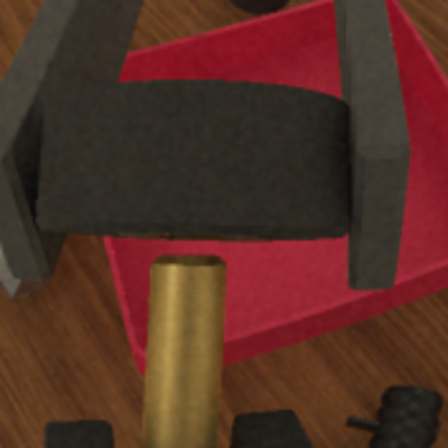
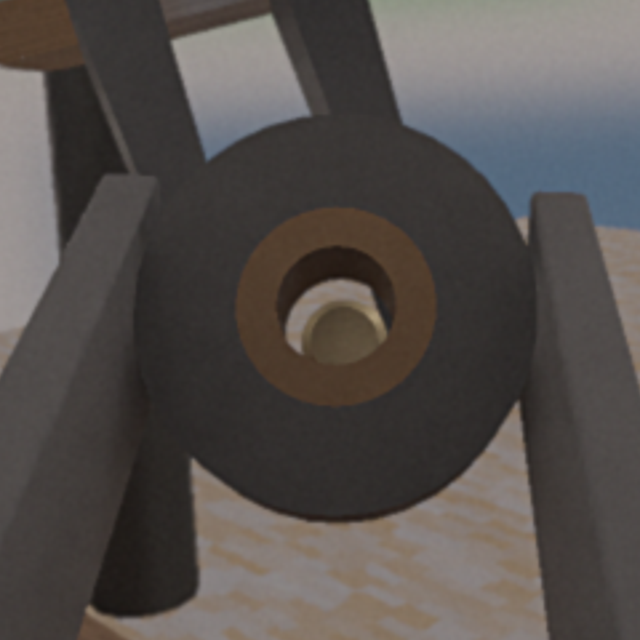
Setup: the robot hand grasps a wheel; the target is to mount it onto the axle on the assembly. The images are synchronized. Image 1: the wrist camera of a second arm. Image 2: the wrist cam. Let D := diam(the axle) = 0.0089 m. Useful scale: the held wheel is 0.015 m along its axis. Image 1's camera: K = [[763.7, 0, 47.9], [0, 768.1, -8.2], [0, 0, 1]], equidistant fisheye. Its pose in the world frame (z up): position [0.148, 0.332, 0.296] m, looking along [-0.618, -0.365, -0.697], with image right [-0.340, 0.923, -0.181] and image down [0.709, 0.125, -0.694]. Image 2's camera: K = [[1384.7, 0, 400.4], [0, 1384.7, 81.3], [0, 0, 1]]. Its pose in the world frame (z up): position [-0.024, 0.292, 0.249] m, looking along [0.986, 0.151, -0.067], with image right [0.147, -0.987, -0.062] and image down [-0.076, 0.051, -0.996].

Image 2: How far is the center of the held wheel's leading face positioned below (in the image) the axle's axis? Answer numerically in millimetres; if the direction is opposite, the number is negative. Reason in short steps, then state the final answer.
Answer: Leading end at (340,333), axle at (344,339)
Gap along the axis ≈ 2.1 mm
Pushed straight on, it lands at (340,338)
Its miss has a component of 1.6 px toward the top of the picture
Scale that way ≈ 9.8 px/mm
Offset = 1.6 / 9.8 = 0.2 mm
=> -0.2
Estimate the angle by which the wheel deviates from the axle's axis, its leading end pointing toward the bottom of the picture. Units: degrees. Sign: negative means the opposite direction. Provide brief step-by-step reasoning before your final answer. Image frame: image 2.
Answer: Leading end at (340,333)
10 mm back along its center line: (337,314)
If it were straight, that would be at (338,309)
The difference has a component of 4.3 px toward the bottom of the picture
At about 10.57 px/mm, that's 4.3 / 10.57 = 0.4 mm
Its back end leans asin(0.4 / 10) = 2° that way, so its leading end points toward the top of the picture
=> -2
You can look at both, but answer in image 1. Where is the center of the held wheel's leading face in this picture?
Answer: (192,237)
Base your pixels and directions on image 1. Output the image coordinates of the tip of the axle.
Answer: (189,255)
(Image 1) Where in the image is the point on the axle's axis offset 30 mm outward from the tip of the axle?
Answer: (193,5)
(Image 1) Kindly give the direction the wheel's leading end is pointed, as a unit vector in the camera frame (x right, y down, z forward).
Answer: [-0.07, 0.94, -0.33]
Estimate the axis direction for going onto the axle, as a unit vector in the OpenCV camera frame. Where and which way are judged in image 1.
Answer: [-0.05, 0.95, -0.29]
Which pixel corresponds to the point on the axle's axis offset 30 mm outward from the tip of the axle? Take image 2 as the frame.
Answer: (337,259)
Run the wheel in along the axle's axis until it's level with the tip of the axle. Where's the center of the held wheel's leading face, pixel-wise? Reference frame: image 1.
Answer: (192,255)
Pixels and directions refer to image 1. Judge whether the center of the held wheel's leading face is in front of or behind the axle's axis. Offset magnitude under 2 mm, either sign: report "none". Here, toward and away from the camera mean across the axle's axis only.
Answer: none
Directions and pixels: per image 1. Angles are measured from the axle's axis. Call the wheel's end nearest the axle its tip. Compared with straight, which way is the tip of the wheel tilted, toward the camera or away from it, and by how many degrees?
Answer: Toward the camera, 2°
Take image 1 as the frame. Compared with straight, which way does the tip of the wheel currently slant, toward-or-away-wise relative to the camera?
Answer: Toward the camera
